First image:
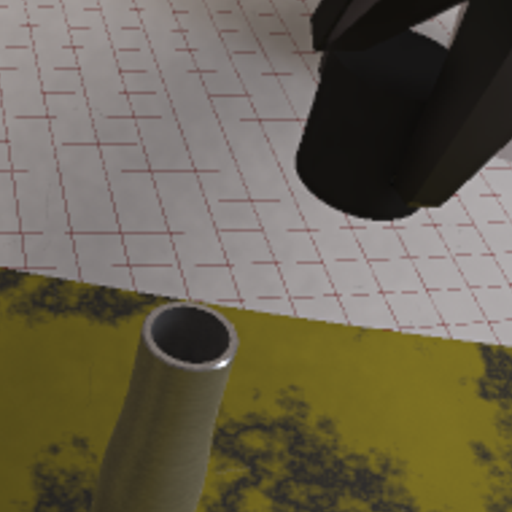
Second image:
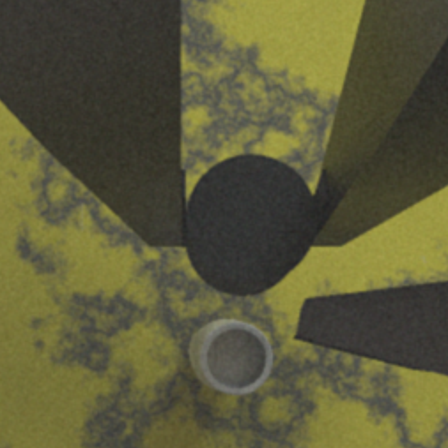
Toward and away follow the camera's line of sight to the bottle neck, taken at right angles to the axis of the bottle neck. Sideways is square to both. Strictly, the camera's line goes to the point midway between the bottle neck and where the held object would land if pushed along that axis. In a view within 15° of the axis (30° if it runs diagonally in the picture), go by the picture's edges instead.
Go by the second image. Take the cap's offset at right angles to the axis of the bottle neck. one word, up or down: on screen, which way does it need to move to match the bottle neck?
down

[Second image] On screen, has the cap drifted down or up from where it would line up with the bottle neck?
Up

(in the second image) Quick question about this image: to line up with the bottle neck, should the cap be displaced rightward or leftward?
It should be displaced rightward.

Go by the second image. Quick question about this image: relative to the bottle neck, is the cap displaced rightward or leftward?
It's displaced leftward.

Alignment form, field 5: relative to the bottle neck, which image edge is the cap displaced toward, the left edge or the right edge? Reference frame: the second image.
Left edge

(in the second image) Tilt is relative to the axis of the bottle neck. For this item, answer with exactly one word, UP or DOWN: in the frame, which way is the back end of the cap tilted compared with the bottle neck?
UP
